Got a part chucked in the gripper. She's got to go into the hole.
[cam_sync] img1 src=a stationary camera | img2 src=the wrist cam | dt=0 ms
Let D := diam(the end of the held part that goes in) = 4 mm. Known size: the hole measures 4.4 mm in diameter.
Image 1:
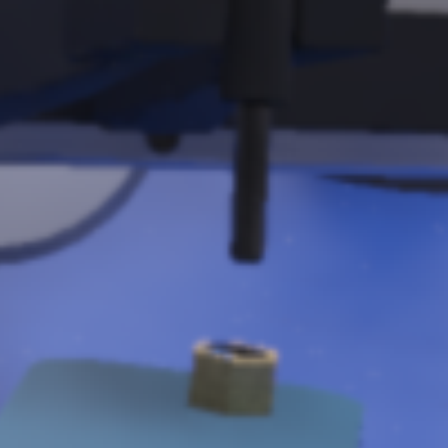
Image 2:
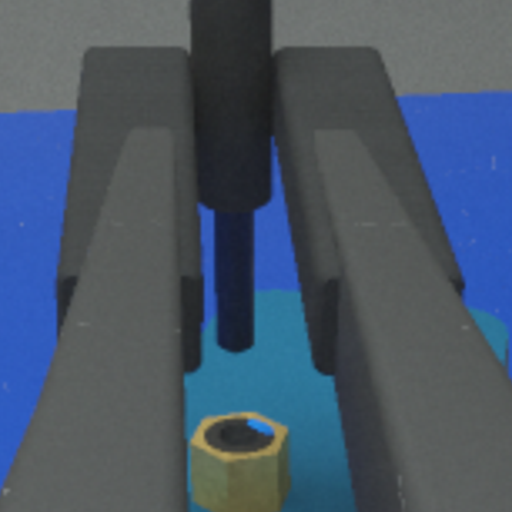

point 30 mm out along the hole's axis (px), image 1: (267, 84)
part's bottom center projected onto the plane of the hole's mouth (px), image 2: (239, 435)
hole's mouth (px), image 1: (236, 351)
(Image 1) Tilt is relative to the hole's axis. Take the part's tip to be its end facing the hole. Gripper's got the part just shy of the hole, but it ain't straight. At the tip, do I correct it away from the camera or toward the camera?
Away
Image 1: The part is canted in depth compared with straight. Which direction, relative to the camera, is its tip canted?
Toward the camera
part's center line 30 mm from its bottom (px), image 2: (232, 83)
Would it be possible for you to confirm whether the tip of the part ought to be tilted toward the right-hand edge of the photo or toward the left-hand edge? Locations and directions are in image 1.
It ought to be tilted toward the left-hand edge.
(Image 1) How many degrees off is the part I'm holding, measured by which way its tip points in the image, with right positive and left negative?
4°
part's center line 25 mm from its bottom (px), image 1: (256, 38)
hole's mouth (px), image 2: (239, 435)
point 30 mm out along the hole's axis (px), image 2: (227, 156)
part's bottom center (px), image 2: (235, 344)
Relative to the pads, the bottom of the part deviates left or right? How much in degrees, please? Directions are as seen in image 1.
left, 2 degrees
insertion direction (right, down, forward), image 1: [-0.10, 0.98, 0.16]
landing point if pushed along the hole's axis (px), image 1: (236, 351)
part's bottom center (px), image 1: (246, 263)
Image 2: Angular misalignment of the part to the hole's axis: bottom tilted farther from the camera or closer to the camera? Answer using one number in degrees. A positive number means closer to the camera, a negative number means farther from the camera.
-12
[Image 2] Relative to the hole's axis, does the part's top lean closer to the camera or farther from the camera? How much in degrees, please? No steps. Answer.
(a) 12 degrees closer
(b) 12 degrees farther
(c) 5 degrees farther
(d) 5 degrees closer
a
